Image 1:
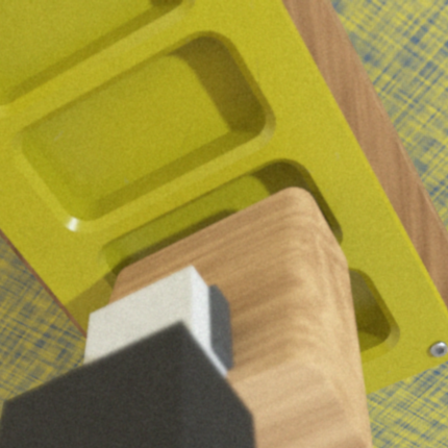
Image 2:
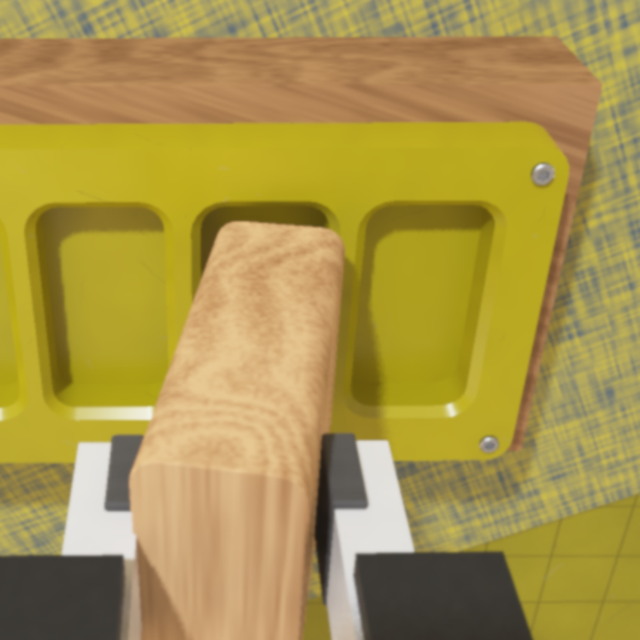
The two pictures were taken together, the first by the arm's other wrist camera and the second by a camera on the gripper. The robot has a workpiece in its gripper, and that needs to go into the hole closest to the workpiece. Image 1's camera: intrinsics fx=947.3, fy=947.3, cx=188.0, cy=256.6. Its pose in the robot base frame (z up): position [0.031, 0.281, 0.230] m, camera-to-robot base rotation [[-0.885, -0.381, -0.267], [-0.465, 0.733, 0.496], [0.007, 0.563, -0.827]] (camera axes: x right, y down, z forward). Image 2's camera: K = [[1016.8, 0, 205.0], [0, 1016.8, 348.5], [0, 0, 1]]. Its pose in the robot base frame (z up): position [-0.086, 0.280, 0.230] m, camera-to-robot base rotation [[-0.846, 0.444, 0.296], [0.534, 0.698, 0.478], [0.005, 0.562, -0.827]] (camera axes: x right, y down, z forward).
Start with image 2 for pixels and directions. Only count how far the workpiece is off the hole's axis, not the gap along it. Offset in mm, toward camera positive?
1.1 mm

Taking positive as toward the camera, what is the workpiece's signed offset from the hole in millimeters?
+1.1 mm

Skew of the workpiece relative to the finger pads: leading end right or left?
Right

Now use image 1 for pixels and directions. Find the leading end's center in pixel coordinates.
(230, 274)

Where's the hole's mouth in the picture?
(218, 250)

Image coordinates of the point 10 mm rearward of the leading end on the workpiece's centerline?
(227, 293)

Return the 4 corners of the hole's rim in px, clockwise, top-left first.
(96, 255), (290, 158), (341, 245), (154, 331)

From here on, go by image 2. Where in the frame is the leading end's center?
(276, 331)

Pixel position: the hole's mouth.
(262, 317)

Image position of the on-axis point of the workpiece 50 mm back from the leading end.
(240, 492)

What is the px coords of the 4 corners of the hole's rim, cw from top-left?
(200, 210), (332, 209), (317, 411), (201, 412)

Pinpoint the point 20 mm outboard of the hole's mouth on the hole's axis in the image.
(268, 371)

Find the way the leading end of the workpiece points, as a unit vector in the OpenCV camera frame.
[0.18, -0.56, 0.81]

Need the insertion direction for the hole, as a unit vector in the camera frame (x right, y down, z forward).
[-0.01, -0.56, 0.83]

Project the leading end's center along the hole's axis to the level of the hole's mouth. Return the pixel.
(274, 312)

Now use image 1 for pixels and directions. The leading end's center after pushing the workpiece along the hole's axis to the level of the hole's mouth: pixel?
(228, 255)

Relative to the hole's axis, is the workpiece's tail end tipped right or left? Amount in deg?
Left, 4.9°

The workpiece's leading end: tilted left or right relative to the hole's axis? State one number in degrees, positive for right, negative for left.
4.9

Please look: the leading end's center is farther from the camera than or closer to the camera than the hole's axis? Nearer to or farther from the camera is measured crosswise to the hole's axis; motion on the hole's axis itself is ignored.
Farther

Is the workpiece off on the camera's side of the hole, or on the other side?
the other side
